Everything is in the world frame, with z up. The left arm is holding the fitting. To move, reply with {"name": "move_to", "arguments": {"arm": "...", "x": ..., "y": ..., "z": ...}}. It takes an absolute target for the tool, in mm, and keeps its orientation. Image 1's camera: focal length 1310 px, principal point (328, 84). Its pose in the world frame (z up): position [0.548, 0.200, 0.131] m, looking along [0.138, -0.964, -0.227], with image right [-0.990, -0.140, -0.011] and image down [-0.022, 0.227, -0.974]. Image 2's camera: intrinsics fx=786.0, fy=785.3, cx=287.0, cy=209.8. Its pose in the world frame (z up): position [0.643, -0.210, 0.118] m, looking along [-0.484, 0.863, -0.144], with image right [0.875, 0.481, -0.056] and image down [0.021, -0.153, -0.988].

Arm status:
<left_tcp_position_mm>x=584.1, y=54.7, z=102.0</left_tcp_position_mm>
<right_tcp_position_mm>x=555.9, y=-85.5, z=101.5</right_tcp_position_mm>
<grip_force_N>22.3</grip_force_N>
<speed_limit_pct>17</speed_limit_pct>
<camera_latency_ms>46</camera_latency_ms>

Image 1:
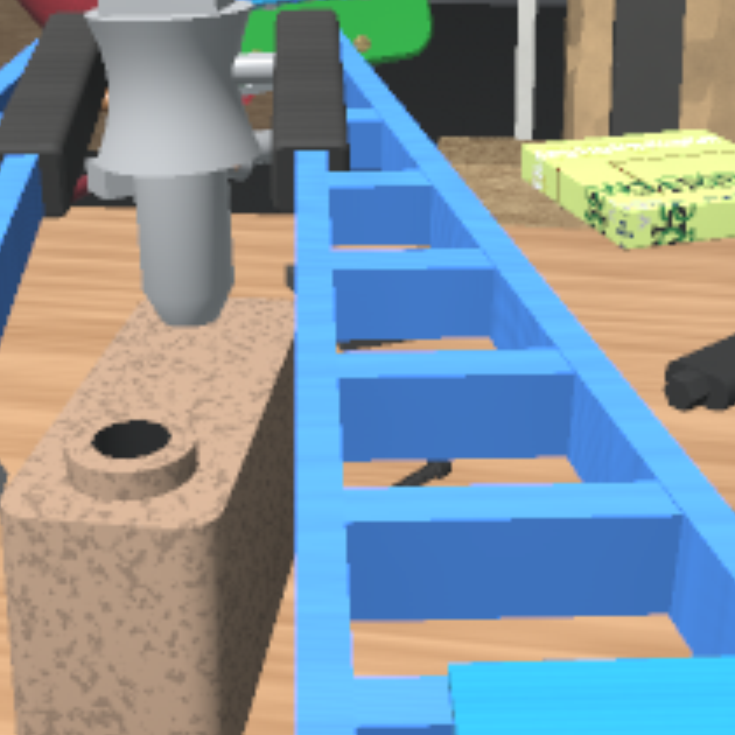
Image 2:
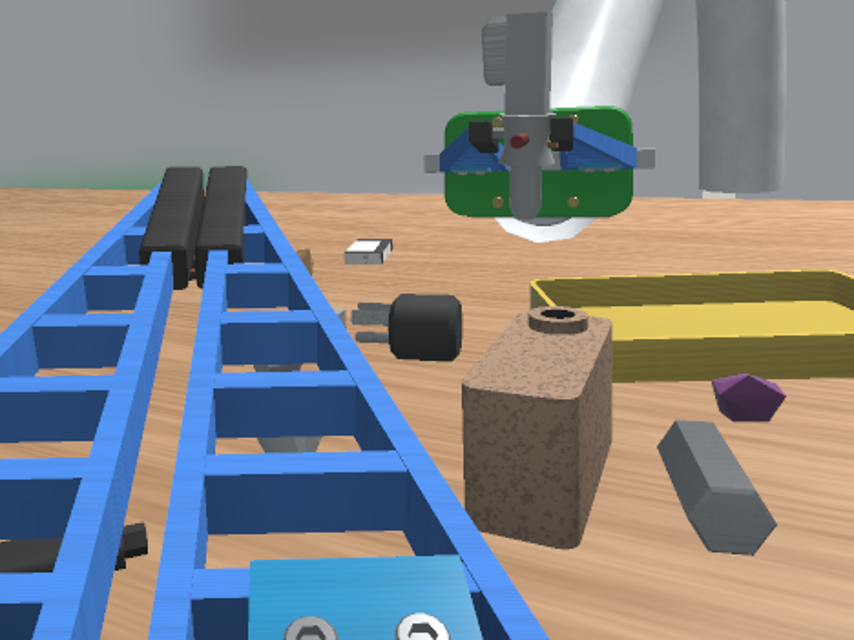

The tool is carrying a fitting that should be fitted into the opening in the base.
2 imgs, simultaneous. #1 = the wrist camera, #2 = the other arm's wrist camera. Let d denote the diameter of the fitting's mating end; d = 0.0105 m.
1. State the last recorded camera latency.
46 ms

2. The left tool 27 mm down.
{"name": "move_to", "arguments": {"arm": "left", "x": 584.1, "y": 54.7, "z": 75.0}}
